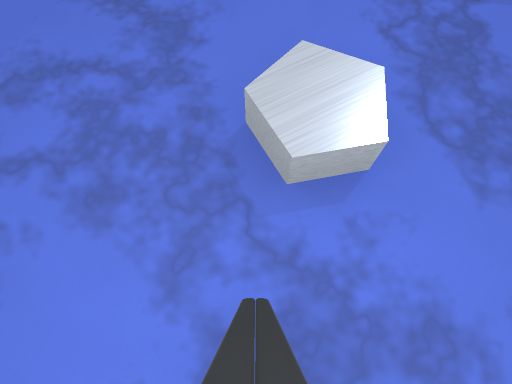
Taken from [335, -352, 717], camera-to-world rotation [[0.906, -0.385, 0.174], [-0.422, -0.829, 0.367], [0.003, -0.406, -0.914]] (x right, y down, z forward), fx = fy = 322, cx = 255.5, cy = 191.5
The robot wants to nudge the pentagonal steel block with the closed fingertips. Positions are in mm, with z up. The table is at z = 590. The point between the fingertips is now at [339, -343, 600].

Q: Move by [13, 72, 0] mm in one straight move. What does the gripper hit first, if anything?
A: Nothing

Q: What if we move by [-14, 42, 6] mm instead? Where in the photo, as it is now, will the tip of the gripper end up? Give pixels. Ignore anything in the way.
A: [172, 210]

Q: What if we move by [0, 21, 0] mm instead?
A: [231, 248]

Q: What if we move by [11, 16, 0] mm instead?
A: [264, 248]

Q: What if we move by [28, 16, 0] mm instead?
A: [305, 231]
